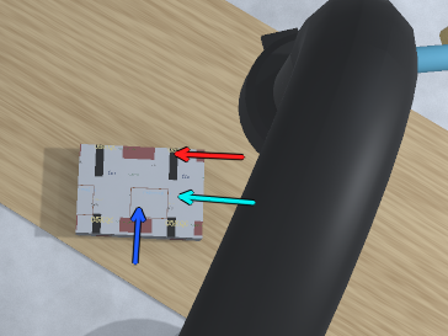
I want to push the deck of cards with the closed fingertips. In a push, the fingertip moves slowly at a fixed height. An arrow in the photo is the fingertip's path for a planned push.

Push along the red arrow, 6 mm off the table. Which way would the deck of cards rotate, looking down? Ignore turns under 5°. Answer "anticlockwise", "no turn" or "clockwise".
anticlockwise

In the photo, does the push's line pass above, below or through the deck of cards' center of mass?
Above it

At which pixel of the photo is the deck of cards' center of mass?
[140, 192]

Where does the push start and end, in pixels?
From [242, 157] to [177, 153]
